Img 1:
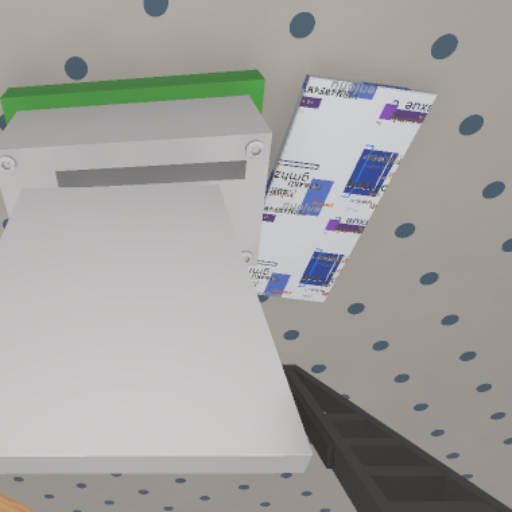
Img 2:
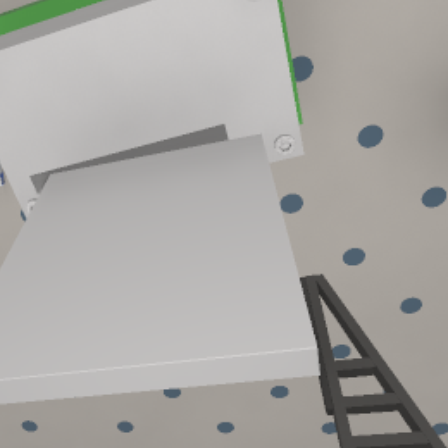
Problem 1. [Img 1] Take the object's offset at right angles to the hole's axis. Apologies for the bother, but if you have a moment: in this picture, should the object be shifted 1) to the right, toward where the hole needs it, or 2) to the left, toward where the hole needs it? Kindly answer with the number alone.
1
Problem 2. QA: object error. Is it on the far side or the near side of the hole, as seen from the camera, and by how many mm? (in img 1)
Far side, 2 mm
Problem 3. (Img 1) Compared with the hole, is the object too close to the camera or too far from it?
Too far
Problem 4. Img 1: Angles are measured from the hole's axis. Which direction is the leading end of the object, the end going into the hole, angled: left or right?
left
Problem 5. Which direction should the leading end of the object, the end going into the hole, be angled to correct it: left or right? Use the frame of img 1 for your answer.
right
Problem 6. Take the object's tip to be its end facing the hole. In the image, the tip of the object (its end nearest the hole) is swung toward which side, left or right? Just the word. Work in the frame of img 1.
left
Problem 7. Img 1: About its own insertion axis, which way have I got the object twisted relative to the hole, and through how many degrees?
Clockwise, through 3 degrees.
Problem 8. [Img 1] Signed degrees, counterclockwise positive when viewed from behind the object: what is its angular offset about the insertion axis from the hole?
-3
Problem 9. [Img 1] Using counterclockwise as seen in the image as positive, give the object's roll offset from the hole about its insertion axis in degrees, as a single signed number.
-3
